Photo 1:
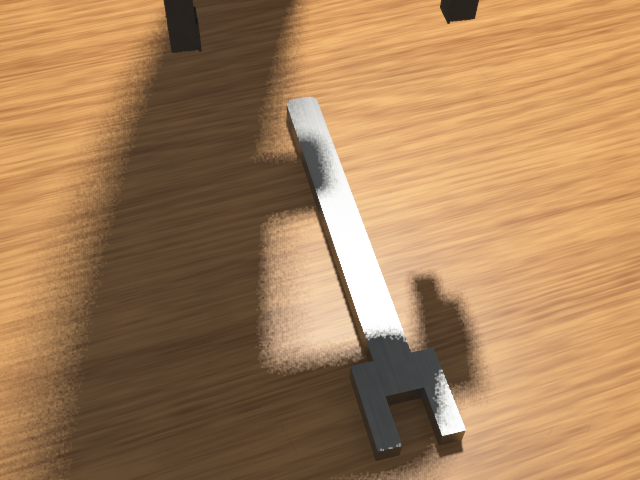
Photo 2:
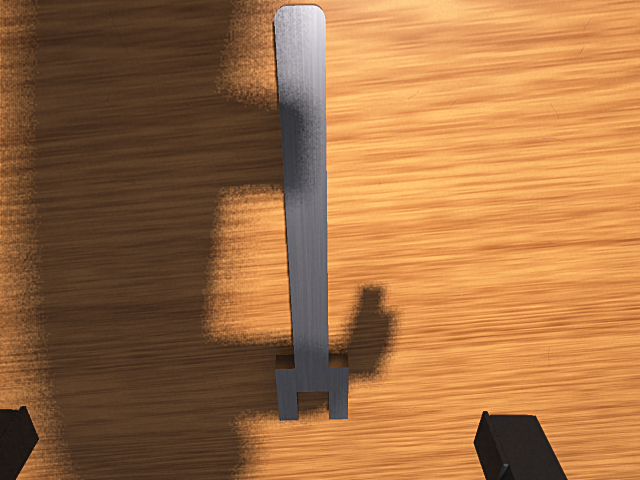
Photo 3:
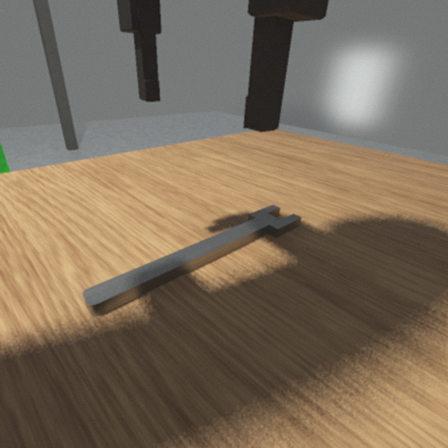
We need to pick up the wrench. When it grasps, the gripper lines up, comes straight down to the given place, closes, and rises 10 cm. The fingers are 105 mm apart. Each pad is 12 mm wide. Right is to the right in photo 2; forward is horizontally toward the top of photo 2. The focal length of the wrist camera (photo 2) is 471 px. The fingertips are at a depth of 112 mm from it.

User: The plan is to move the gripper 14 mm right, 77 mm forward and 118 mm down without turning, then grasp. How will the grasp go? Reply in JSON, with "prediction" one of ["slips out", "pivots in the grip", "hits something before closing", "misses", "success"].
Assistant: {"prediction": "pivots in the grip"}

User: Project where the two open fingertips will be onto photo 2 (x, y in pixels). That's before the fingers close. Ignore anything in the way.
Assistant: (170, 12) and (453, 22)
